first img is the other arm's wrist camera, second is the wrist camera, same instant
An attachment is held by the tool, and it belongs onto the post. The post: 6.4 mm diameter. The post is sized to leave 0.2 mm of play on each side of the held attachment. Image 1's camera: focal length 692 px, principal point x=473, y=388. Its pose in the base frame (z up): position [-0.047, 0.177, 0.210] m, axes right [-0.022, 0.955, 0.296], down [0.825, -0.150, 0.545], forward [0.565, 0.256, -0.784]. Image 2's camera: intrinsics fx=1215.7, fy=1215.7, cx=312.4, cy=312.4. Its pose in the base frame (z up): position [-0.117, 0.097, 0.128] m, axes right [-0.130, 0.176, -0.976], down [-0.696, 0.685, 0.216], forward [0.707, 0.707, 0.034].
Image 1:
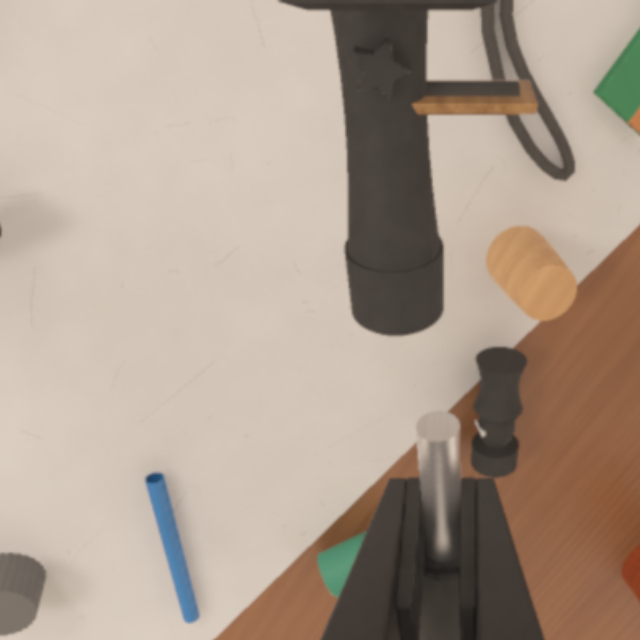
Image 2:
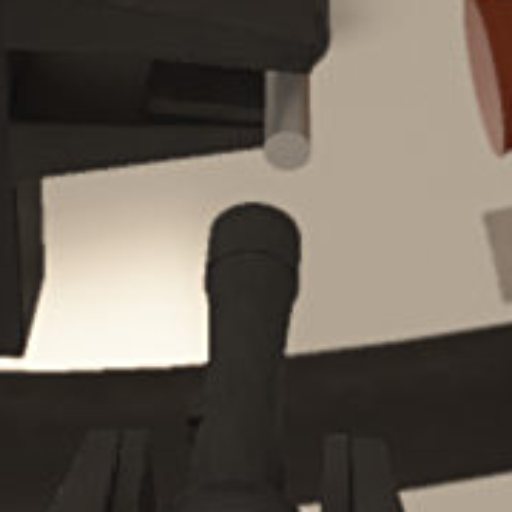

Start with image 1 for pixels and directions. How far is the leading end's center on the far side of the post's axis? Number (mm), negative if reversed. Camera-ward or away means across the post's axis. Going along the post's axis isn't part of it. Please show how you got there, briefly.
Image 1: leading end at x=397, y=309, post at x=437, y=426
Image 2: leading end at x=255, y=236, post at x=287, y=151
Let g be the gap along the axis, d the offset away from image 1's camera, and s the offset to the right in image 1
s ≈ -4.2 mm
In image 1 it looks 14.1 mm out along the axis: 0.71 g + 0.7 d + 0.02 s = 14.1
In image 2 it looks -3.7 mm across the axis (right is positive): 1.0 d = -3.7
Solving: g = 23.6 mm, d = -3.7 mm
Answer: -3.7
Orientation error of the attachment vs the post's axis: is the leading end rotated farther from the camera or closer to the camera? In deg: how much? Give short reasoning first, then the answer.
If it were straight, the attachment would be seen about 55° from end-on
It's seen about 54° from end-on
Its tail end leans 55 - 54 = 1° closer to the camera, so its leading end points farther from the camera
Answer: 1° farther
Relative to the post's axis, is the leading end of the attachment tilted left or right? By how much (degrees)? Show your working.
Leading end at x=397, y=309
30 mm back along its center line: x=381, y=38
If it were straight, that would be at x=374, y=36
The difference has a component of 7.2 px right
At about 11.13 px/mm, that's 7.2 / 11.13 = 0.6 mm
Its tail end leans asin(0.6 / 30) = 1° that way, so its leading end points left
Answer: 1° left
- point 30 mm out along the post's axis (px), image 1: x=429, y=244
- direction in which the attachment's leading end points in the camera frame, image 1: [-0.02, 0.73, 0.68]
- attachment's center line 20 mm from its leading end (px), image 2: x=246, y=358
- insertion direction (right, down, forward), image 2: [-0.01, -0.67, 0.74]
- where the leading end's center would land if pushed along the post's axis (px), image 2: x=259, y=125
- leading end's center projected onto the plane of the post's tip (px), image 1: x=409, y=446
